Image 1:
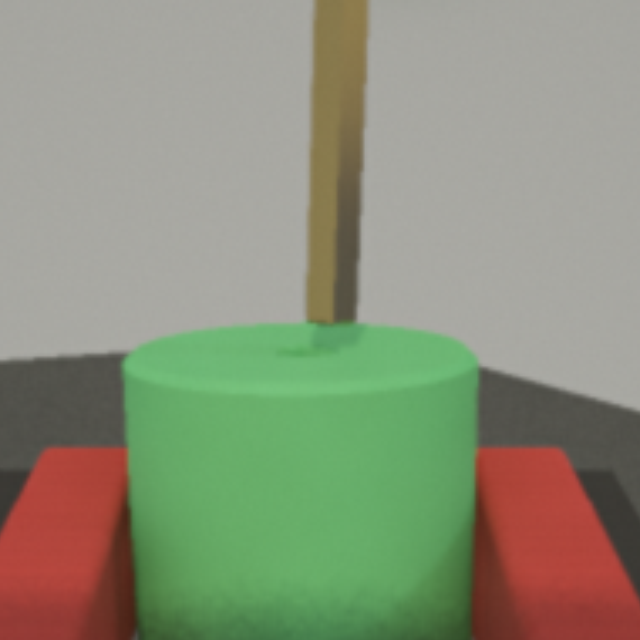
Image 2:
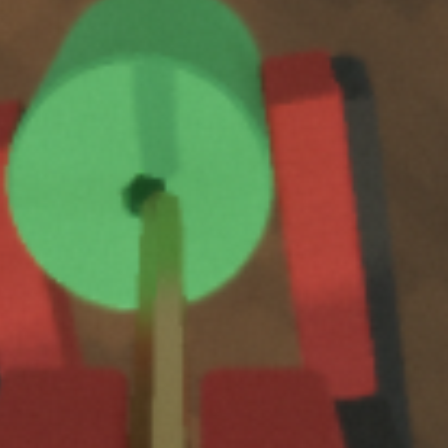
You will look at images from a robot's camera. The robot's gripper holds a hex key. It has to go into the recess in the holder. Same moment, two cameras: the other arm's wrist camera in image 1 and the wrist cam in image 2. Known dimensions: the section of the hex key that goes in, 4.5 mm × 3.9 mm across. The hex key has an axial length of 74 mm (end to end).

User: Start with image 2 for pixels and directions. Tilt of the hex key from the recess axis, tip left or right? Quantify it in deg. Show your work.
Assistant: Tip at [162, 209]
50 mm back along its center line: [160, 419]
If it were straight, that would be at [132, 414]
The difference has a component of 28.7 px right
At about 13.85 px/mm, that's 28.7 / 13.85 = 2.1 mm
Its rear end leans asin(2.1 / 50) = 2° that way, so its tip points left
=> Left, 2°
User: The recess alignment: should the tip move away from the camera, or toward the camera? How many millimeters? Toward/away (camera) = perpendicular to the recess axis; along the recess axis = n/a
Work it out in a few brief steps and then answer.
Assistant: Image 2: tip at [162, 209], recess at [145, 197]
Image 1: tip at [330, 321], recess at [307, 350]
Let g be the gap along the axis, d the offset away from image 2's camera, and s the offset to the right in image 2
s ≈ 2.0 mm
In image 2 it looks 0.9 mm out along the axis: 0.29 g + 0.96 d - 0.02 s = 0.9
In image 1 it looks 2.2 mm out along the axis: 0.98 g - 0.17 d - 0.06 s = 2.2
Solving: g = 2.4 mm, d = 0.3 mm
=> Toward, 0.3 mm
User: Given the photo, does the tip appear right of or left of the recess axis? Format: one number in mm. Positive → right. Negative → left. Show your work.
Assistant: Tip at [162, 209], recess at [145, 197]
Gap along the axis ≈ 2.4 mm
Pushed straight in, it lands at [163, 202]
Its miss has a component of 19.1 px right
Scale that way ≈ 9.59 px/mm
Offset = 19.1 / 9.59 = 2.0 mm
=> +2.0
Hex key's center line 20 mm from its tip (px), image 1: [339, 46]
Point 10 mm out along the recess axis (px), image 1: [305, 220]
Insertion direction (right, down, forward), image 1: [0.01, 0.97, 0.25]
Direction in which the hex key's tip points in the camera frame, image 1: [-0.03, 0.96, 0.27]
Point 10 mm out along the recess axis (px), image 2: [139, 226]
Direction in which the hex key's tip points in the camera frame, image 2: [0.01, -0.39, 0.92]
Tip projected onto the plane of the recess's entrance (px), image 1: [330, 352]
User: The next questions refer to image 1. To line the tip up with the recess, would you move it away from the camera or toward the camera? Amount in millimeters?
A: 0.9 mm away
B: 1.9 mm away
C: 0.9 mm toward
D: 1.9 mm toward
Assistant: A
